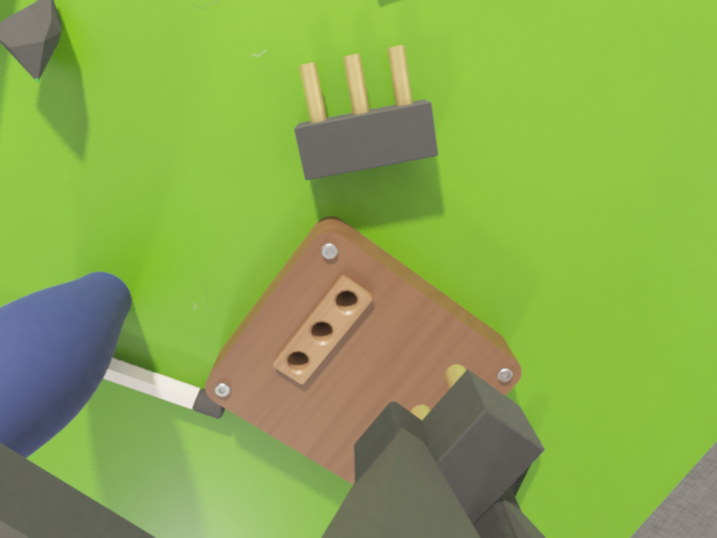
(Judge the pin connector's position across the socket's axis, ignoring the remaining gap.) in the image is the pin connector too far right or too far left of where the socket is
too far right
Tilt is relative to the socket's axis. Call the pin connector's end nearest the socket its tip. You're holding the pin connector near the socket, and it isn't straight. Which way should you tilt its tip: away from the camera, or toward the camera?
toward
